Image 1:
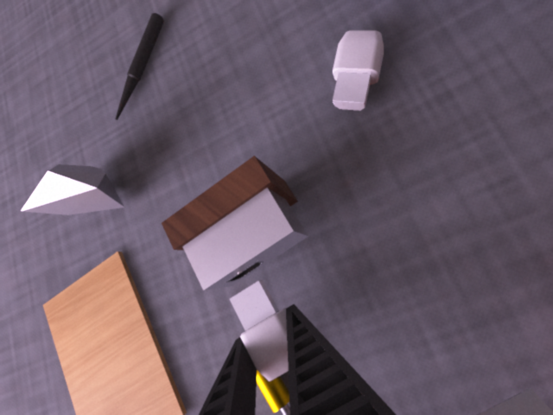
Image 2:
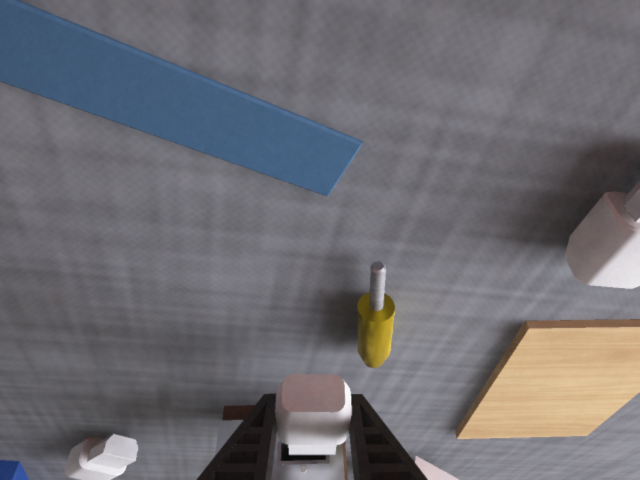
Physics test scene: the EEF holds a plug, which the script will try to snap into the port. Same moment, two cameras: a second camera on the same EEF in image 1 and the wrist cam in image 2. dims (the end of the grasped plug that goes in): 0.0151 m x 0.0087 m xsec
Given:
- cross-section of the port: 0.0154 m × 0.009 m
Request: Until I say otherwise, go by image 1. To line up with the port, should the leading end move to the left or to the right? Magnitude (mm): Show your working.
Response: Leading end at [247, 288], port at [246, 271]
Gap along the axis ≈ 6.6 mm
Pushed straight in, it lands at [240, 275]
Its miss has a component of 7.1 px to the left
Scale that way ≈ 2.33 px/mm
Offset = 7.1 / 2.33 = 3.0 mm
Answer: right, 3.0 mm
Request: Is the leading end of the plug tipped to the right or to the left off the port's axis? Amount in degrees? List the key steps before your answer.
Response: Leading end at [247, 288]
30 mm back along its center line: [282, 355]
If it were straight, that would be at [282, 355]
The difference has a component of 0.0 px to the left
At about 2.53 px/mm, that's 0.0 / 2.53 = 0.0 mm
Its tail end leans asin(0.0 / 30) = 0° that way
Answer: 0°
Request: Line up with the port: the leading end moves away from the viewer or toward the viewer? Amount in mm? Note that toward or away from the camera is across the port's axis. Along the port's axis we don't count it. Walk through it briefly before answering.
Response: Image 1: leading end at [247, 288], port at [246, 271]
Image 2: leading end at [312, 441], port at [303, 446]
Let g be the gap along the axis, d the offset away from image 1's camera, and s the offset to the right in image 1
s ≈ -3.1 mm
In image 1 it looks 6.6 mm out along the axis: 0.98 g + 0.18 d = 6.6
In image 2 it looks 1.6 mm out along the axis: 0.33 g + 0.87 d + 0.36 s = 1.6
Solving: g = 6.6 mm, d = 0.6 mm
Answer: toward, 0.6 mm
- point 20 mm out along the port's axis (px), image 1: [268, 313]
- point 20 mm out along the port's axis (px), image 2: [302, 423]
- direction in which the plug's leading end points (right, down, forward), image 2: [-0.02, 0.70, 0.72]
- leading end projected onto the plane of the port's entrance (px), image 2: [312, 448]
